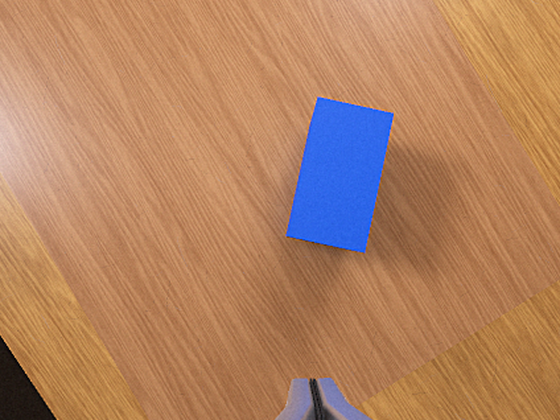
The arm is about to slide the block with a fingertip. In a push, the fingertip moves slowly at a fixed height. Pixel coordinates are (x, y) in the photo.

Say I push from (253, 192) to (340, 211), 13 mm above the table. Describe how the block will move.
It slides, and turns counterclockwise by about 50° (seen from above).
